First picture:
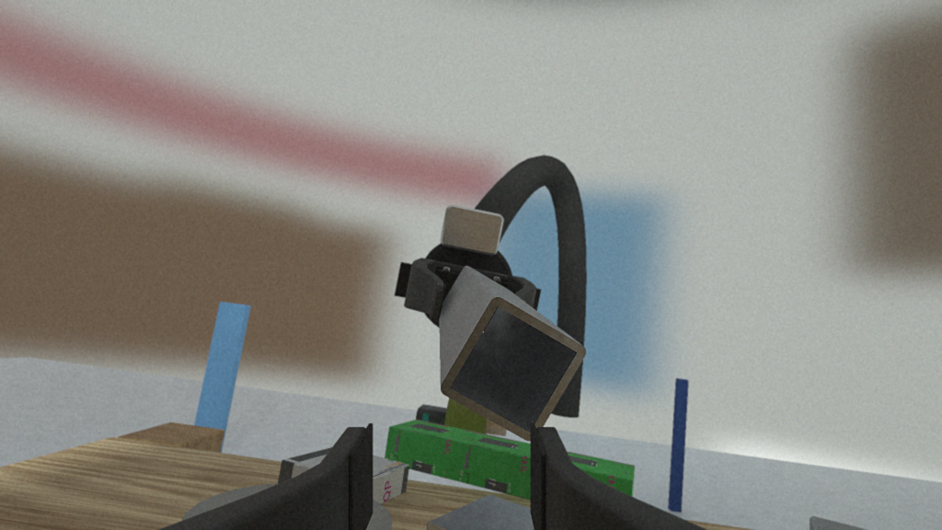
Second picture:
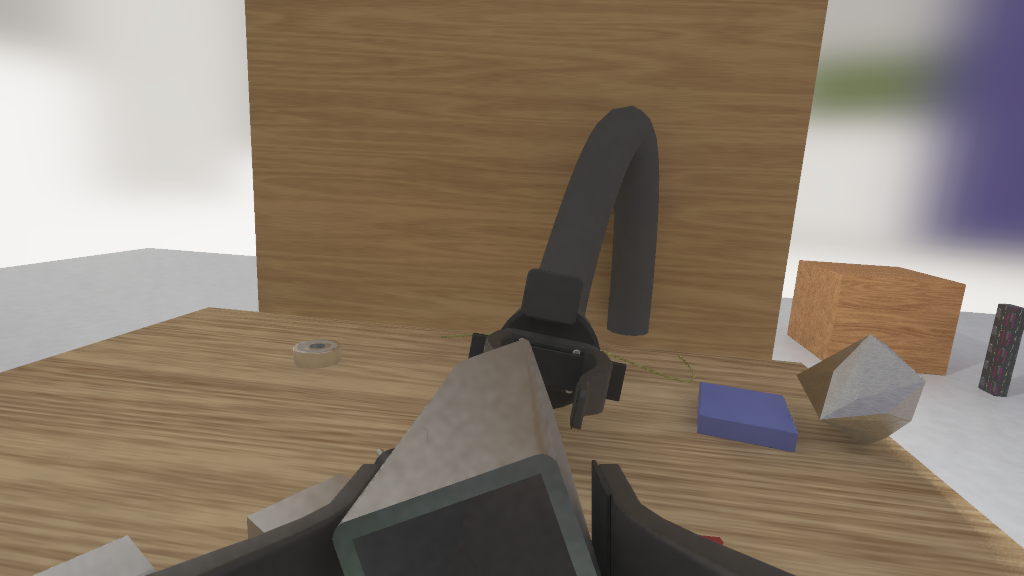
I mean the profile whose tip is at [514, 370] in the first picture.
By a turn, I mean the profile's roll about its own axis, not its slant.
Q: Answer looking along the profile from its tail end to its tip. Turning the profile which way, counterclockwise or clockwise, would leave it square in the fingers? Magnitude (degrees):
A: clockwise, 19°
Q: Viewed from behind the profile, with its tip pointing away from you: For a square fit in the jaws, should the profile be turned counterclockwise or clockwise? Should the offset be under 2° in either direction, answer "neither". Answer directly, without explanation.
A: clockwise
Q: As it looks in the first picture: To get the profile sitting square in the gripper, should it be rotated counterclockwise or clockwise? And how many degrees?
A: counterclockwise, 19°
